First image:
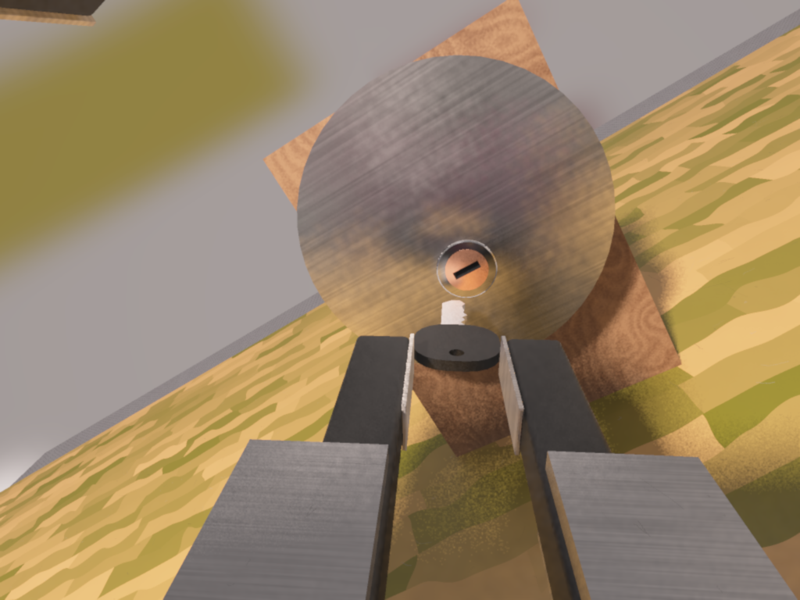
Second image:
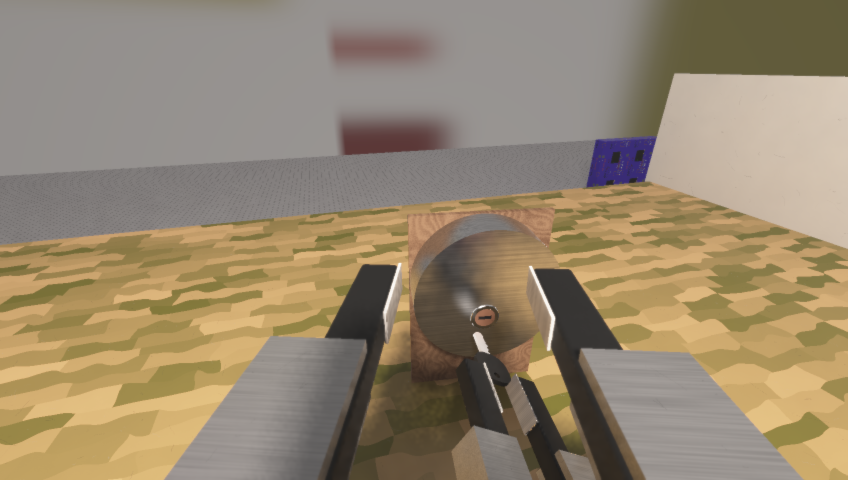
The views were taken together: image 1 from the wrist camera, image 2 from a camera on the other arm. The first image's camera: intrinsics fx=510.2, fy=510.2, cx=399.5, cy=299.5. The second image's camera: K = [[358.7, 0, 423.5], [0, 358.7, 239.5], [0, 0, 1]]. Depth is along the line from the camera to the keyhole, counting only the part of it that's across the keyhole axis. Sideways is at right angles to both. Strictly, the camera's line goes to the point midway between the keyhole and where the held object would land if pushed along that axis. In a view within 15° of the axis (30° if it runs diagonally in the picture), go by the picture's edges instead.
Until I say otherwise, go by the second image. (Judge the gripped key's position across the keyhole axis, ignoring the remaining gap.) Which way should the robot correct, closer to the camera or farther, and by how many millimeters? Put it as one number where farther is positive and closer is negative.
-2.4 mm
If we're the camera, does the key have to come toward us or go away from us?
toward us
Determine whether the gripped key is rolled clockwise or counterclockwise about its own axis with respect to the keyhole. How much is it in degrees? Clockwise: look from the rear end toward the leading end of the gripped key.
Clockwise, 30.0°
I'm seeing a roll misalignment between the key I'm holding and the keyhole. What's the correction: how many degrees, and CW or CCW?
30.0° CCW
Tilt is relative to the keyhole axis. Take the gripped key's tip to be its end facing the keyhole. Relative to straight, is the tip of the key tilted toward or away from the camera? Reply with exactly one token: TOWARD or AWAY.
AWAY
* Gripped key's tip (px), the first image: (455,303)
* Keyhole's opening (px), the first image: (466,270)
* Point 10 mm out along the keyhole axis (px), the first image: (467,279)
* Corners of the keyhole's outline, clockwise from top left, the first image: (452,273), (477,260), (481,267), (456,279)
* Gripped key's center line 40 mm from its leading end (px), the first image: (456,356)
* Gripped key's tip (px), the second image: (477,333)
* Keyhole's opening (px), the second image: (485,317)
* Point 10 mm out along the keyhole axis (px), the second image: (489,326)
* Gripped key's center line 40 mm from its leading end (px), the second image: (495,376)
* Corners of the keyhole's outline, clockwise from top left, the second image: (478,316), (491,315), (491,318), (478,319)
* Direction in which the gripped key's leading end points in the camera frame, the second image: [-0.13, -0.41, 0.91]
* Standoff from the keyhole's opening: 9.4 mm
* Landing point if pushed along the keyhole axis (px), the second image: (474,324)
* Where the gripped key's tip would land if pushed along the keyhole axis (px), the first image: (455,293)
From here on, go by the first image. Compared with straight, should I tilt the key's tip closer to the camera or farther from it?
Closer to the camera.
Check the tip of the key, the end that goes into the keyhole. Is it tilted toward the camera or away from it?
Away from it
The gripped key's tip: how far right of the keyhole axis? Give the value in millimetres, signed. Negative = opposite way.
-4.6
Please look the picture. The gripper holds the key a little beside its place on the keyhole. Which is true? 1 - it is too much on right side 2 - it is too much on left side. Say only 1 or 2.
2
